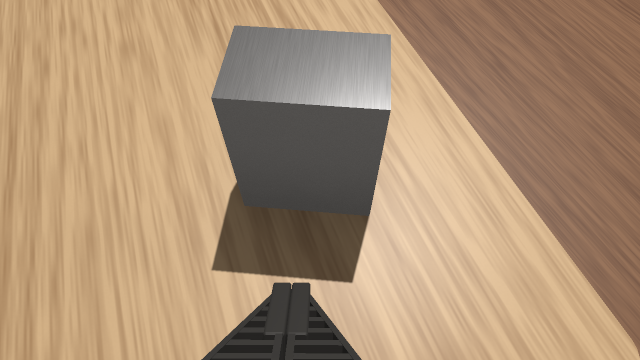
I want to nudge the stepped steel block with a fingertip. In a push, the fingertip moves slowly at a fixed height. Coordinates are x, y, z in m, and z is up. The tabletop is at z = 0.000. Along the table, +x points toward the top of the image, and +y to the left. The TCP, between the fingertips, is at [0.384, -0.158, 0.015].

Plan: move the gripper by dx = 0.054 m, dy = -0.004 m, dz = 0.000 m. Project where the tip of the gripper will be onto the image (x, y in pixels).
[307, 177]

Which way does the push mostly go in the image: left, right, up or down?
up

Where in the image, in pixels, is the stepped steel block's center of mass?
[312, 116]

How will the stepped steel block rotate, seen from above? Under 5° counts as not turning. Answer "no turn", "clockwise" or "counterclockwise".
no turn
